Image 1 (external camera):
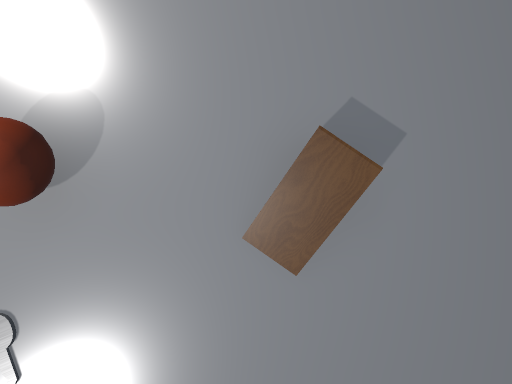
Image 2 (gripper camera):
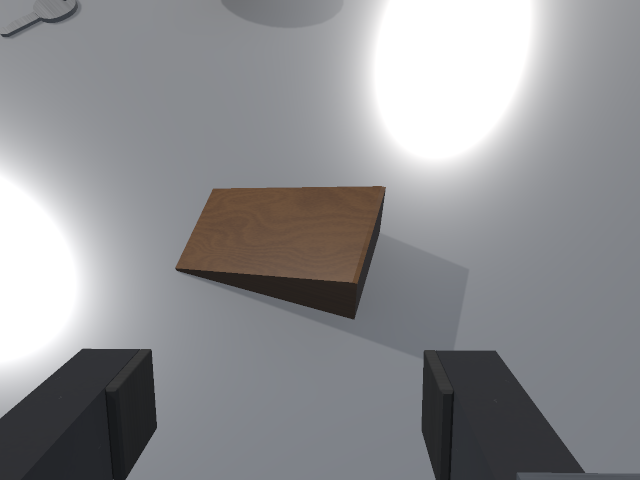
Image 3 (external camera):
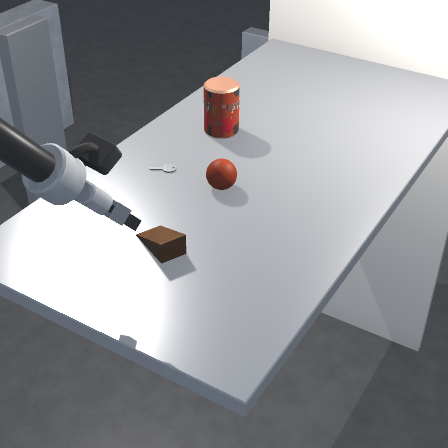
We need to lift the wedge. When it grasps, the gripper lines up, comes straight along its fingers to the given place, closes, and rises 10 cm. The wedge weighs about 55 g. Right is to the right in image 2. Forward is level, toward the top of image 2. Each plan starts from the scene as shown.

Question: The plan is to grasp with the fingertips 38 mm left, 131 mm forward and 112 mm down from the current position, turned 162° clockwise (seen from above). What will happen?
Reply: The fingers miss it, and close on air.

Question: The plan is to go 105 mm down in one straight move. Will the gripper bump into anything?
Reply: No

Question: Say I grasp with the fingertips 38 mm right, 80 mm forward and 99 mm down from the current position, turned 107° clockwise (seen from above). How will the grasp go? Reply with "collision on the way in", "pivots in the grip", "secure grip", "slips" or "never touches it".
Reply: secure grip
